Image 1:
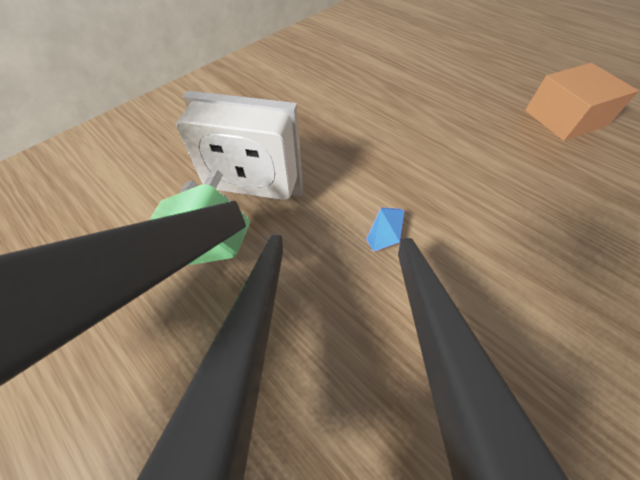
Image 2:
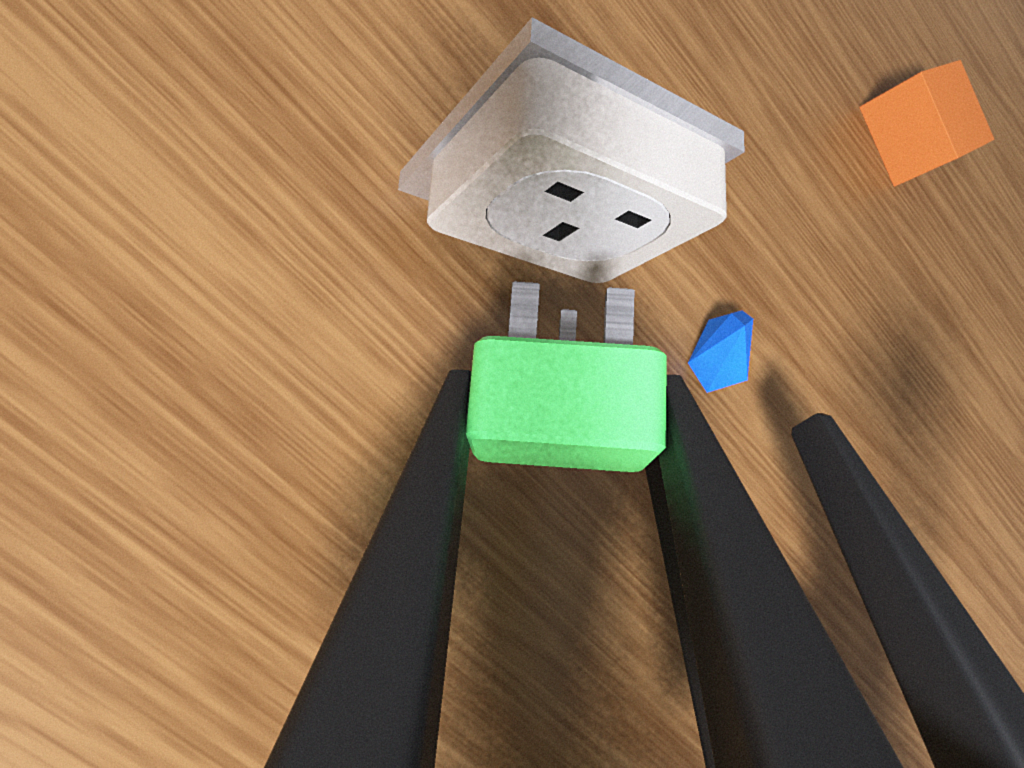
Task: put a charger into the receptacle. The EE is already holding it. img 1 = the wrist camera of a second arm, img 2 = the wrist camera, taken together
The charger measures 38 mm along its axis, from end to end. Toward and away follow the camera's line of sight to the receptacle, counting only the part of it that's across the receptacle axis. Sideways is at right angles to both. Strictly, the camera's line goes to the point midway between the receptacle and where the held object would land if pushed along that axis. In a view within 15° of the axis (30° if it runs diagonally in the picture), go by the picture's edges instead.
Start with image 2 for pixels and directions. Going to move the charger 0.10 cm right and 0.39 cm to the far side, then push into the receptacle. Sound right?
No. Twist the charger 32 deg clockwise, as seen from its tail end. Then make that move, and slide it straight in.
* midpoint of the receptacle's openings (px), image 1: (237,163)
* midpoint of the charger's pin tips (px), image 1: (216,189)
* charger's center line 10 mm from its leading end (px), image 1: (209,203)
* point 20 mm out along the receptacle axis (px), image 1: (226,187)
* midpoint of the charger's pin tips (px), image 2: (570,303)
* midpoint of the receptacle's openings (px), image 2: (577,221)
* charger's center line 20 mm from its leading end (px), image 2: (566,380)
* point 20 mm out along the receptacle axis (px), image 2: (574,291)
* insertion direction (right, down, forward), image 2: [0.06, -0.96, 0.28]
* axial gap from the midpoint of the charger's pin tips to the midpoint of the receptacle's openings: 2.51 cm
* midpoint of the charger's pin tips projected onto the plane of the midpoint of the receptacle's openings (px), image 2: (573,213)
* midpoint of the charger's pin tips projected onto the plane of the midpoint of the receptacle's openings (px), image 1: (232,159)

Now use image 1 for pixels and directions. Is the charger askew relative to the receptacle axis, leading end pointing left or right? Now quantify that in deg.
1 deg right
